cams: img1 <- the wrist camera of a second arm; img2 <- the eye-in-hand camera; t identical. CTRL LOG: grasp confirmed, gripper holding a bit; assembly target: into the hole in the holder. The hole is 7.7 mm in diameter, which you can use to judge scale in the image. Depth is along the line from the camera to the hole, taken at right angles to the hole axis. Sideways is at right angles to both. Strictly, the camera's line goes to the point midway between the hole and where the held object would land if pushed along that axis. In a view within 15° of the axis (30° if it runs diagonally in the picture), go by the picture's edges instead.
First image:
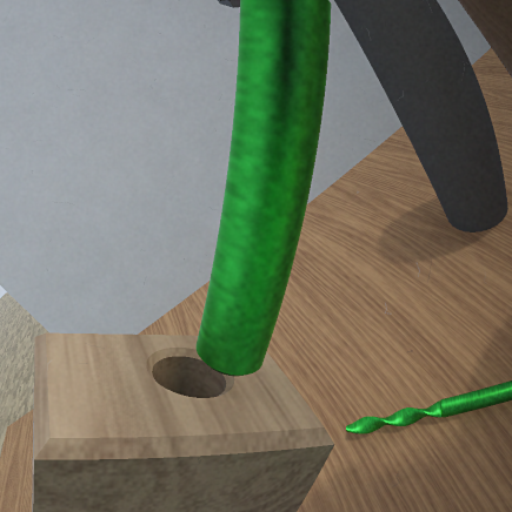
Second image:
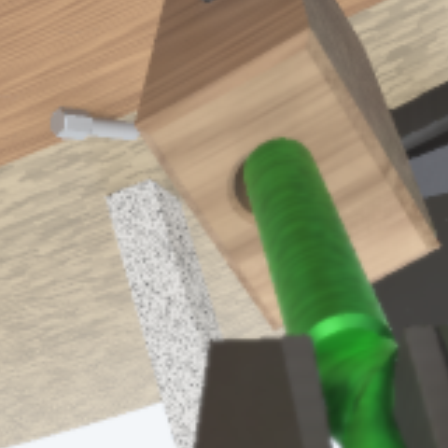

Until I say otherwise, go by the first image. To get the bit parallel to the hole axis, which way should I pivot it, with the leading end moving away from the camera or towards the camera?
Towards
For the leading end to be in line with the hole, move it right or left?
Left
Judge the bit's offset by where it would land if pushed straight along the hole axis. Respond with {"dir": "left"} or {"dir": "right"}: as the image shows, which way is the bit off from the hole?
{"dir": "right"}
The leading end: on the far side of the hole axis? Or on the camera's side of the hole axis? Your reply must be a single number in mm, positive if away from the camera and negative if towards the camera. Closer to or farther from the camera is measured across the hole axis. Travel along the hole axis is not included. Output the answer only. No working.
0
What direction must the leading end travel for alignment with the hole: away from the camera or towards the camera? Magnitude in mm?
0 mm
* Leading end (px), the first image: [228, 358]
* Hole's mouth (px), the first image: [190, 370]
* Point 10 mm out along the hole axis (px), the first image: [210, 275]
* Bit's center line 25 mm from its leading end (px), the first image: [281, 77]
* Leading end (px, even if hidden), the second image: [278, 168]
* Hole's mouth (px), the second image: [274, 187]
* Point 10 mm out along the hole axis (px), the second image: [277, 236]
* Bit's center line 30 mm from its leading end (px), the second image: [341, 344]
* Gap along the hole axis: 3 mm
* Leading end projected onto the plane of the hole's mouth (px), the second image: [277, 156]
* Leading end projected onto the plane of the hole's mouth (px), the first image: [221, 381]
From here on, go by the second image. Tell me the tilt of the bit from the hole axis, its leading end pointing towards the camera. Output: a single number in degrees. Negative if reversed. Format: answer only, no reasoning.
-1
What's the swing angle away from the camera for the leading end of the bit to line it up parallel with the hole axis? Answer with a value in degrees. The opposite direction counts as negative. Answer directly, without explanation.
-1
